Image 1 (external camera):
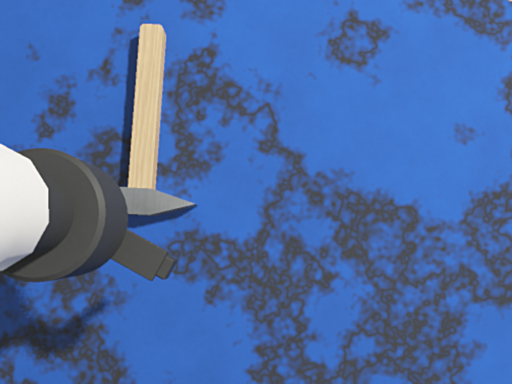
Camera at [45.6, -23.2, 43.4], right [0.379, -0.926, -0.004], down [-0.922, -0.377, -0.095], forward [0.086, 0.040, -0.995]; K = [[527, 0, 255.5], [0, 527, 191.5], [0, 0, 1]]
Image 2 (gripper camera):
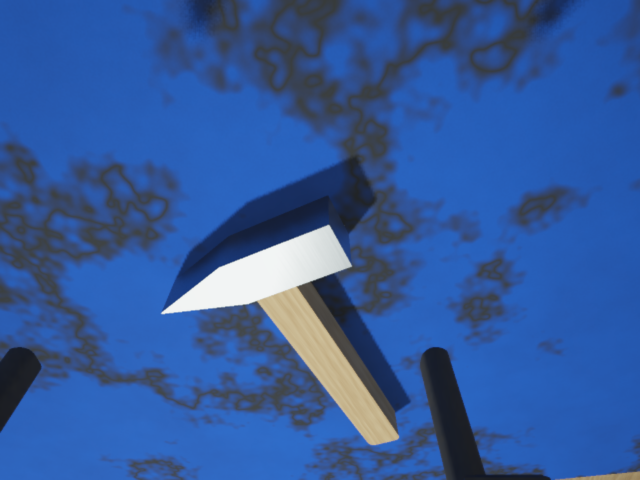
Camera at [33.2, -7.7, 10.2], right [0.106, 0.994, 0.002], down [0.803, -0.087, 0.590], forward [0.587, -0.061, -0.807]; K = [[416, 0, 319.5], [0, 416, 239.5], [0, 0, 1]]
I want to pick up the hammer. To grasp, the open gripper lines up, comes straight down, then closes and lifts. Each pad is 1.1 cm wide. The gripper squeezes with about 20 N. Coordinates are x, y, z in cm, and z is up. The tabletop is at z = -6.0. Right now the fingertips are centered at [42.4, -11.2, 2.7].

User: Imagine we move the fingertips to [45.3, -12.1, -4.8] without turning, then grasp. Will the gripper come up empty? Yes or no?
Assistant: No
